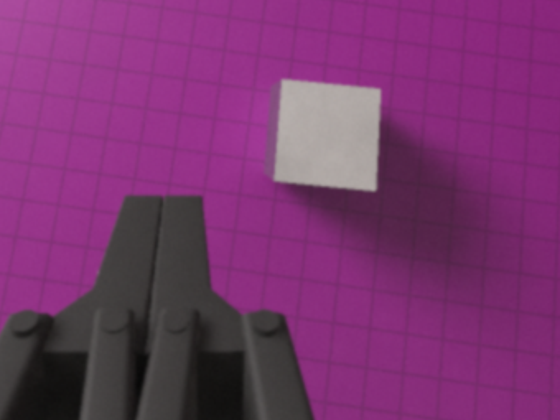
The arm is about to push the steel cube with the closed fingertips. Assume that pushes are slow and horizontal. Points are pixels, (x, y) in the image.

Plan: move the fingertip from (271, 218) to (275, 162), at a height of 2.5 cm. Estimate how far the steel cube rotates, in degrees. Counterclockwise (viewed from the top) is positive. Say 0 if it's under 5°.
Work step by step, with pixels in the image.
In the image, it goes mostly up.
The center of mass is at (318, 133).
The push's line passes left of the center of mass.
Pushing up, left of the center of mass, turns it clockwise.
Answer: -17
